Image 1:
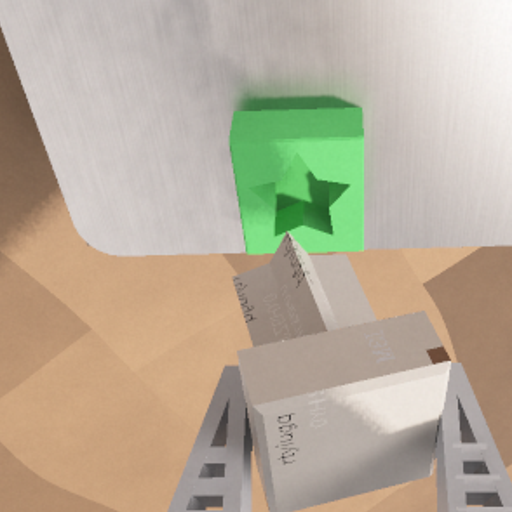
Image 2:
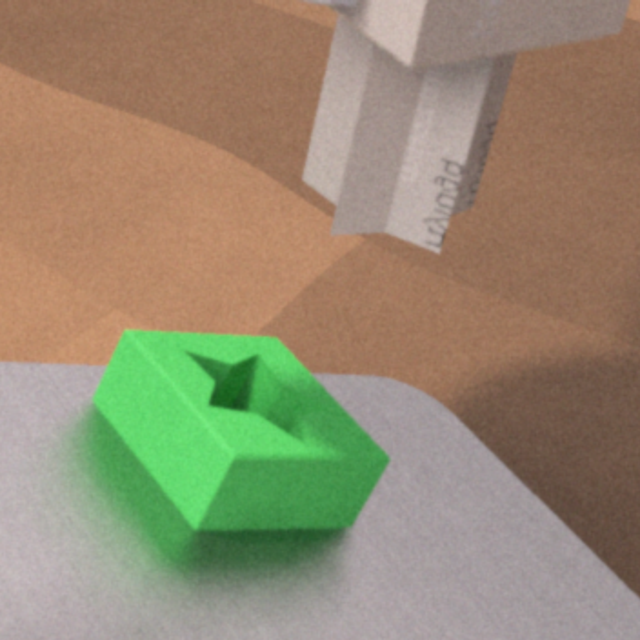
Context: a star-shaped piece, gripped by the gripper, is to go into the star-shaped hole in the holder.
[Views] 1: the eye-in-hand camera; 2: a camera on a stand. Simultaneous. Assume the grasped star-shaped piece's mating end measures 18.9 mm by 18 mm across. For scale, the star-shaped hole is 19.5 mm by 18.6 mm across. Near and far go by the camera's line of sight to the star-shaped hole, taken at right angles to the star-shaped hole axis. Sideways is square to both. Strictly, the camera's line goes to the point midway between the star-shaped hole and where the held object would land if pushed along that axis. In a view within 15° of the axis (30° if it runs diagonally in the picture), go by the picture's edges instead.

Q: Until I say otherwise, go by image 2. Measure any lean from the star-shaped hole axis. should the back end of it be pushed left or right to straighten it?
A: right

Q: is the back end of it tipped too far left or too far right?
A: left

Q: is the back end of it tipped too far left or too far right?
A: left

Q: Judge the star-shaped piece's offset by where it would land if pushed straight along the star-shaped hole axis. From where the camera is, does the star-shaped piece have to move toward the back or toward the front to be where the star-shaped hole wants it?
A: back

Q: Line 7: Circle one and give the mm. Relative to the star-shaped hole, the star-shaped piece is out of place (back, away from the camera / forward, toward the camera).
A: Forward, toward the camera, 2.2 mm

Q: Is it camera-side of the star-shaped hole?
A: Yes.

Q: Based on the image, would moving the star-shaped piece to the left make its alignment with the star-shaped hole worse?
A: No

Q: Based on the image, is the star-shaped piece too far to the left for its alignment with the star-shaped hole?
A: No

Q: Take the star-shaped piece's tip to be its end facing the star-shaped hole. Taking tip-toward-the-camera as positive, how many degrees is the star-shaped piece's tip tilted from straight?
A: -11 degrees

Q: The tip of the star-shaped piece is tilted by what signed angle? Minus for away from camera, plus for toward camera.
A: -11°

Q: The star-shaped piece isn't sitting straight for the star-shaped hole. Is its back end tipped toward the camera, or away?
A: Toward
